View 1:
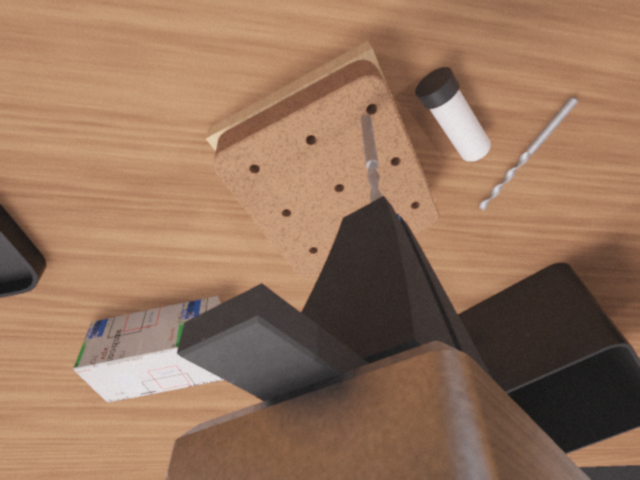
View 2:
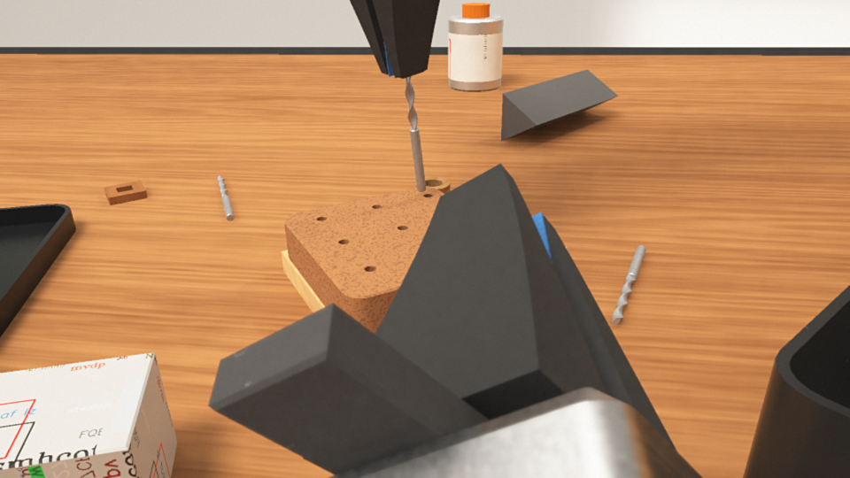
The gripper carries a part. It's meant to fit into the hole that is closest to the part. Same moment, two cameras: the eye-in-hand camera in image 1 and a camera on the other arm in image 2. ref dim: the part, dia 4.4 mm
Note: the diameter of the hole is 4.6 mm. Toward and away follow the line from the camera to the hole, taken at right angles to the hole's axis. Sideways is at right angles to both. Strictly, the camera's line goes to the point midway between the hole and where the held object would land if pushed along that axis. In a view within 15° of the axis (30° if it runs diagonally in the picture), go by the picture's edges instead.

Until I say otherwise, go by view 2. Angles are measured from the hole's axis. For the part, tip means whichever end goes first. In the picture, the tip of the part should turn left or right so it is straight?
left

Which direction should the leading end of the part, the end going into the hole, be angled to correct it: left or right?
left

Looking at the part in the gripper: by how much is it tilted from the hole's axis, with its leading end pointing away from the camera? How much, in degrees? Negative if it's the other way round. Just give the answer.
+4.9

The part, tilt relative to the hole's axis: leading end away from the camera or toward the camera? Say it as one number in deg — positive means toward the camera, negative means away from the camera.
-4.9

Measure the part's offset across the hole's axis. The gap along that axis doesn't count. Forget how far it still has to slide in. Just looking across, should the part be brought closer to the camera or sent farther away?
farther away

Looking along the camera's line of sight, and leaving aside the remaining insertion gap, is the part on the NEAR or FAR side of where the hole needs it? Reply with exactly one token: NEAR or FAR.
NEAR

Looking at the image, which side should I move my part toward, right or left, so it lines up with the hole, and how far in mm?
Right, 3 mm

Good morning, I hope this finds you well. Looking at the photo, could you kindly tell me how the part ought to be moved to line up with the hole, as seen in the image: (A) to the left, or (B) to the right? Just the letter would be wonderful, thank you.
B

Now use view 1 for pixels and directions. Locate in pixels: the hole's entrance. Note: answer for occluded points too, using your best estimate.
(371, 109)

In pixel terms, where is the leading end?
(365, 118)

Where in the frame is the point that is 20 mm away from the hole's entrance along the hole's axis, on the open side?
(381, 132)

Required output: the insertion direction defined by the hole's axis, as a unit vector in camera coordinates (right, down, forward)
[-0.09, -0.64, 0.76]

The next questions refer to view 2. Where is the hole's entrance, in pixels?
(428, 195)

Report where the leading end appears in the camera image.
(421, 190)

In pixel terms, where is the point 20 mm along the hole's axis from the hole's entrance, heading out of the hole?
(427, 156)

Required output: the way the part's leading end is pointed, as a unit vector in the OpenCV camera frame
[0.11, 0.86, 0.50]

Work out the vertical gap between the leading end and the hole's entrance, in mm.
4

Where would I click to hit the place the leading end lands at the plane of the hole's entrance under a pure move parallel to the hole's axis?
(422, 197)

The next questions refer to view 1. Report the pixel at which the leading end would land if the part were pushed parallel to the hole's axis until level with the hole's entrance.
(364, 114)

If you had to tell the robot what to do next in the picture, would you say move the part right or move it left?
I'd say move it right.

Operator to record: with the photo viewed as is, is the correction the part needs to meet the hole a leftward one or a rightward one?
Rightward
